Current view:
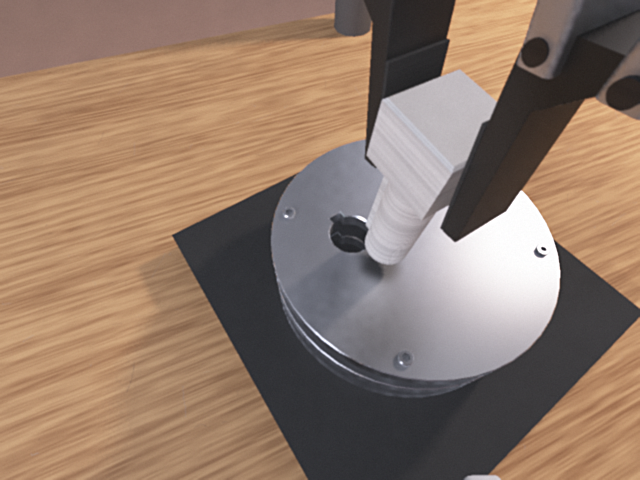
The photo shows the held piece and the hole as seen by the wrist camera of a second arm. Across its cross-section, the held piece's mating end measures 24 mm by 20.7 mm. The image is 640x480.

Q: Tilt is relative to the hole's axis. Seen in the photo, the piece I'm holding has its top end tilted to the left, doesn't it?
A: No
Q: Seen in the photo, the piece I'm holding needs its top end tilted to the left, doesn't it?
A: Yes
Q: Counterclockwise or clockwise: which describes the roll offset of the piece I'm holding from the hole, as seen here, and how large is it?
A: Clockwise, 3°.
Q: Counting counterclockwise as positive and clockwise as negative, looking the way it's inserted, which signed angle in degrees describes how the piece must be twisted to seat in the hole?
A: 3°
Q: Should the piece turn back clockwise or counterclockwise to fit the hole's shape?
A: counterclockwise
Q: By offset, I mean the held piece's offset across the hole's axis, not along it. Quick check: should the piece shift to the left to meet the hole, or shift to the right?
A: It should shift to the left.
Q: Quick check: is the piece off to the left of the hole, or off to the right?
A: It's off to the right.
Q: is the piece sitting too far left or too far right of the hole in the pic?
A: too far right
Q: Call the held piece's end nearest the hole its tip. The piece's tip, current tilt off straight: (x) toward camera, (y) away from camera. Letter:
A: y
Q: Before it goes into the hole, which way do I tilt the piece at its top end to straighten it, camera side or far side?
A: Far side
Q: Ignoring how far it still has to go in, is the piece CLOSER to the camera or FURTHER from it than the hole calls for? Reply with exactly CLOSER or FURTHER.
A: CLOSER
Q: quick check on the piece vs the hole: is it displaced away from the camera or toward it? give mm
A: toward the camera, 7.8 mm
